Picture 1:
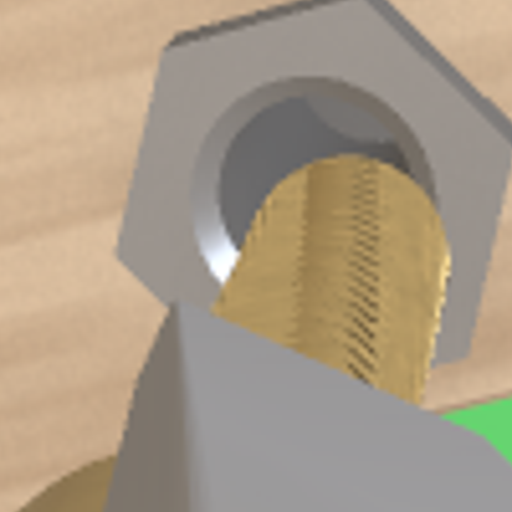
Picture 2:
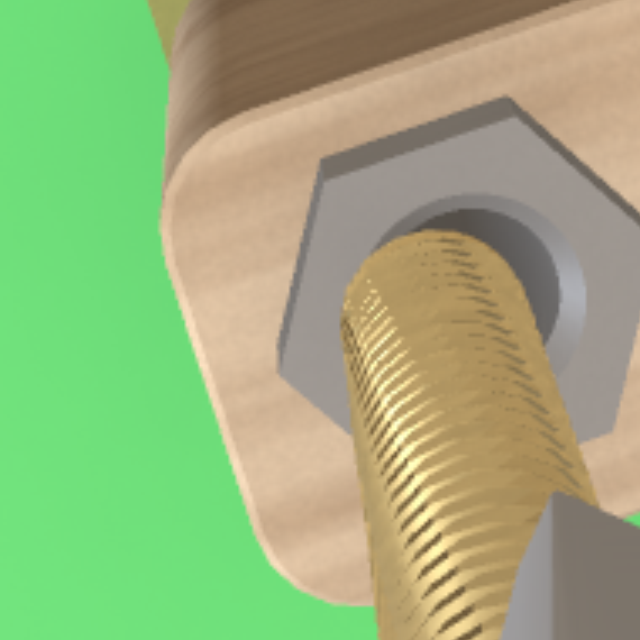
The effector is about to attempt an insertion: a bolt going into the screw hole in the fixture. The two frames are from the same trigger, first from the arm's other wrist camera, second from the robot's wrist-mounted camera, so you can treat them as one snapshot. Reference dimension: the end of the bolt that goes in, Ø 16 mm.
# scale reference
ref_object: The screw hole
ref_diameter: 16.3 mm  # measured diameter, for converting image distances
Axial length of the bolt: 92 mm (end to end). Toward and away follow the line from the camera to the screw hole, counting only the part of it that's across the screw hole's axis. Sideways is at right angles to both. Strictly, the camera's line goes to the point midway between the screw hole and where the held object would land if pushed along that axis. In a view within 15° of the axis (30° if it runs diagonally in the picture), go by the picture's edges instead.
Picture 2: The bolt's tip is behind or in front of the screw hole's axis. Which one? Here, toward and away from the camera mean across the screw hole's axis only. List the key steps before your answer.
Picture 2: leading end at [433, 318], screw hole at [470, 308]
Picture 1: leading end at [351, 253], screw hole at [312, 202]
Let g be the gap along the axis, d the offset away from picture 2's camera, and s the offset to the right in picture 2
s ≈ -3.3 mm
In picture 2 it looks -0.2 mm out along the axis: 0.37 g + 0.93 d + 0.02 s = -0.2
In picture 1 it looks 2.2 mm out along the axis: 0.28 g - 0.76 d + 0.59 s = 2.2
Solving: g = 6.9 mm, d = -2.9 mm
=> In front

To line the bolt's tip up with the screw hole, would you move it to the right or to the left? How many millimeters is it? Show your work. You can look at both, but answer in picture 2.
Leading end at [433, 318], screw hole at [470, 308]
Gap along the axis ≈ 6.9 mm
Pushed straight in, it lands at [425, 288]
Its miss has a component of 38.2 px to the left
Scale that way ≈ 11.68 px/mm
Offset = 38.2 / 11.68 = 3.3 mm
=> Right, 3.3 mm
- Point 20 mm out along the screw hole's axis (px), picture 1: [281, 274]
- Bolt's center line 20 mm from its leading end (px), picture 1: [322, 333]
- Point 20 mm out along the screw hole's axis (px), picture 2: [497, 401]
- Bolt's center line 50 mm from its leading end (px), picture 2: [503, 611]
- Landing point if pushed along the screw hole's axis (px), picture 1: [360, 229]
